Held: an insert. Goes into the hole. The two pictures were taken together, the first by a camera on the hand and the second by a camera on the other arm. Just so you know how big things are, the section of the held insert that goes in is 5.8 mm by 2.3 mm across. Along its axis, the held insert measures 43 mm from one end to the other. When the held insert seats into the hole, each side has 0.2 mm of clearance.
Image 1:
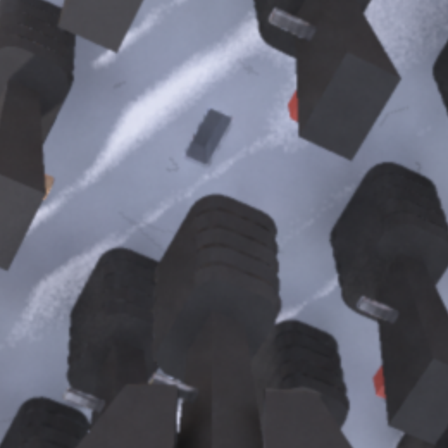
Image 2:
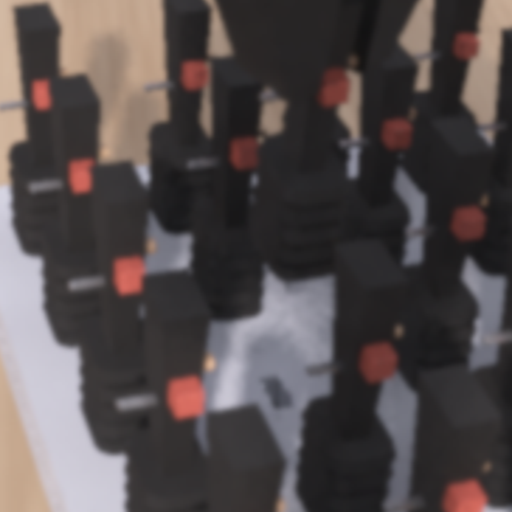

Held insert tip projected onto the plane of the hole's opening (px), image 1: (206, 140)
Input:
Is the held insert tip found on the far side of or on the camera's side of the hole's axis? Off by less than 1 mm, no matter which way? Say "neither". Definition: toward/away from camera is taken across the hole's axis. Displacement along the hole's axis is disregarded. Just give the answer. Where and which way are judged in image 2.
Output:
neither
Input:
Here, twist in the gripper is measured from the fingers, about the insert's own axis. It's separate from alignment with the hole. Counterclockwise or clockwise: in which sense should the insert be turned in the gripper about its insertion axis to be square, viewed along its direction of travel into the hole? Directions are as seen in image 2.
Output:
Counterclockwise
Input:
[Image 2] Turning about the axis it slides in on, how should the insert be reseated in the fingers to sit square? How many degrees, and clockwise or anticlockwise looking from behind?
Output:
25 degrees anticlockwise
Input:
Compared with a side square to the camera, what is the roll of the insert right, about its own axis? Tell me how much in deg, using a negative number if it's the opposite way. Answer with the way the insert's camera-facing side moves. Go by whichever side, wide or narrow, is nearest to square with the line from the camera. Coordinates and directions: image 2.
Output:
25
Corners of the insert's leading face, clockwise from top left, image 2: (272, 266), (289, 263), (305, 292), (288, 295)
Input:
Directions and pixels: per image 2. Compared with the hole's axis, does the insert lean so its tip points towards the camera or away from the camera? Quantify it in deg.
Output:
Away, 5°
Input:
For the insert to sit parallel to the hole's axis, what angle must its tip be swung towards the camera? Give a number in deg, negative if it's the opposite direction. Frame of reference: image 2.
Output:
5
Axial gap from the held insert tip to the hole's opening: 19 mm
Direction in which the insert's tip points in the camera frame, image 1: [-0.01, -0.63, 0.77]
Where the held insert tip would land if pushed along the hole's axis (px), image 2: (278, 393)
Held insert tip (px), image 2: (288, 279)
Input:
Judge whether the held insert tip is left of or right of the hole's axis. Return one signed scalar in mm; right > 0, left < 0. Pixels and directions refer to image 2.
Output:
0
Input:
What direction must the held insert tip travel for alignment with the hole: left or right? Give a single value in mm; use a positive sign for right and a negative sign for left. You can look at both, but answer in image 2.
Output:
0
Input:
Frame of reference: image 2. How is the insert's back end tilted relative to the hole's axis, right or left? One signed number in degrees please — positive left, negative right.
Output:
-2
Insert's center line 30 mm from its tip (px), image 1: (216, 412)
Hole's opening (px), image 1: (208, 137)
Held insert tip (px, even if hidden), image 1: (214, 224)
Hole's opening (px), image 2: (277, 391)
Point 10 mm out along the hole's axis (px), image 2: (282, 334)
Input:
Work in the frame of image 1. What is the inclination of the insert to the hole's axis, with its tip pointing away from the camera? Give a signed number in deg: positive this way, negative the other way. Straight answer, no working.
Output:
-4
